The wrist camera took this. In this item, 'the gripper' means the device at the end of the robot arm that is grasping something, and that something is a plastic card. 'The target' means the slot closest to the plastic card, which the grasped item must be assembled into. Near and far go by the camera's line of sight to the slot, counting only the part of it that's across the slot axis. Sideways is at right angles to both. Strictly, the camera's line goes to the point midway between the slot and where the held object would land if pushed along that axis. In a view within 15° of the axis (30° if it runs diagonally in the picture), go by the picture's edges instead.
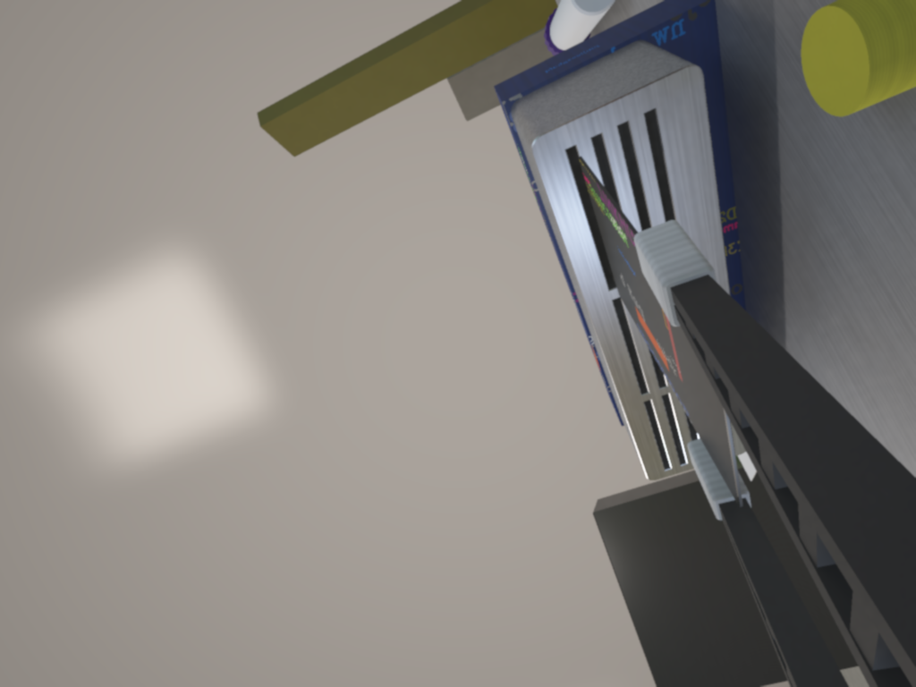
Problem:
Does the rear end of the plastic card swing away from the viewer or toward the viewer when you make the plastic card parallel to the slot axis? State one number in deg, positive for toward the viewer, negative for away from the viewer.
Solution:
0
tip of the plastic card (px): (601, 232)
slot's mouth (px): (594, 225)
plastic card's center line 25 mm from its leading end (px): (627, 272)
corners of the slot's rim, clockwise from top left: (566, 150), (575, 145), (617, 287), (609, 290)
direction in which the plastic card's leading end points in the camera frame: [-0.07, -0.63, 0.77]
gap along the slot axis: 5.6 mm
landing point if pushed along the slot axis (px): (596, 224)
